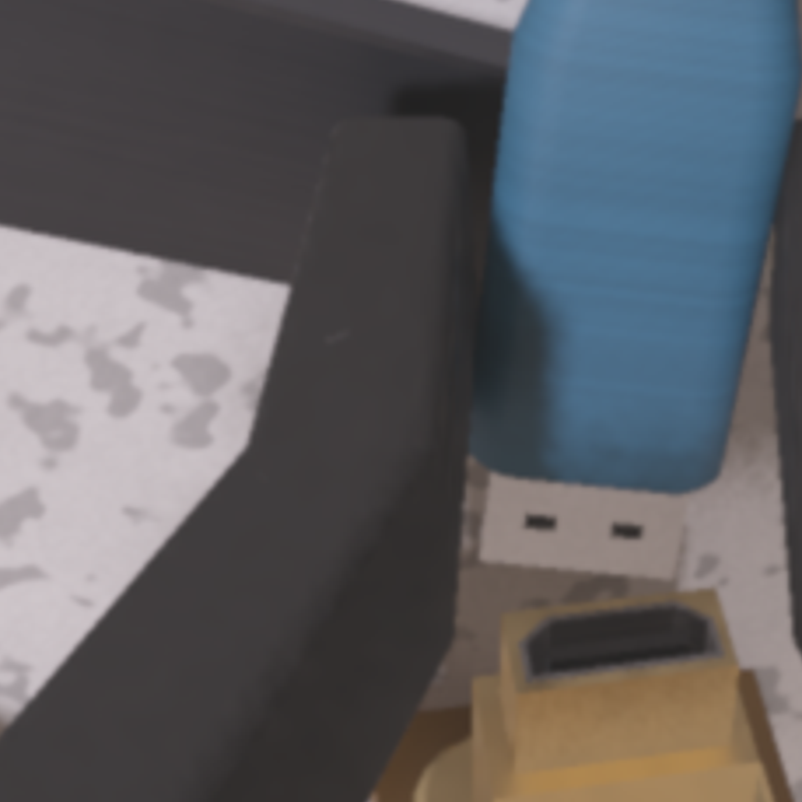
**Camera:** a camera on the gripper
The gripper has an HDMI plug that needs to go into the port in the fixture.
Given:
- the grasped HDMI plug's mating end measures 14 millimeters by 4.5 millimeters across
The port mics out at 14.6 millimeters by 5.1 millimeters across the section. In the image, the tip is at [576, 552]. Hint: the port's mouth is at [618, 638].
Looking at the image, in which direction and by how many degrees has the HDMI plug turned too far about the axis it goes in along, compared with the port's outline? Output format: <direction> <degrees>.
clockwise 11

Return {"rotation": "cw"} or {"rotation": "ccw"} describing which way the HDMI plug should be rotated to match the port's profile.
{"rotation": "ccw"}

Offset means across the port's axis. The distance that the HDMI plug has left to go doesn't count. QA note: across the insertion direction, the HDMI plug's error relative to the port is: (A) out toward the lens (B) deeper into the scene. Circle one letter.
A

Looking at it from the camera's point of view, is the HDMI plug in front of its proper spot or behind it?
front

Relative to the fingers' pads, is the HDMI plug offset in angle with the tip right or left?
left

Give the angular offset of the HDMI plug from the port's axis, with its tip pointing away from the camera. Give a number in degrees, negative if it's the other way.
-8

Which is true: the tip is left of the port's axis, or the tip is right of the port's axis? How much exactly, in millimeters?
left, 4 mm

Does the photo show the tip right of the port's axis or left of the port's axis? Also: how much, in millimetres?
left, 4 mm

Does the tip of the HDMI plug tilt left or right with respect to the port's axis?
left

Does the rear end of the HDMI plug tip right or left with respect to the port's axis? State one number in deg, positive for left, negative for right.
-5
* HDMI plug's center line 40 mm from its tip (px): [657, 66]
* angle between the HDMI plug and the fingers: 101°
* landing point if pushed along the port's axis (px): [570, 676]
